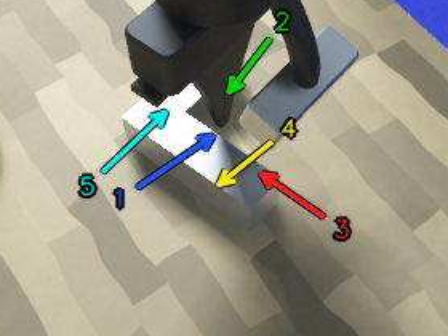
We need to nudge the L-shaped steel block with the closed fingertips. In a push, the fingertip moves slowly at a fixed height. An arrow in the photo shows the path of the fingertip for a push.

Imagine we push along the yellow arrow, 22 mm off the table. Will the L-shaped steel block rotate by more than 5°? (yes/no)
yes
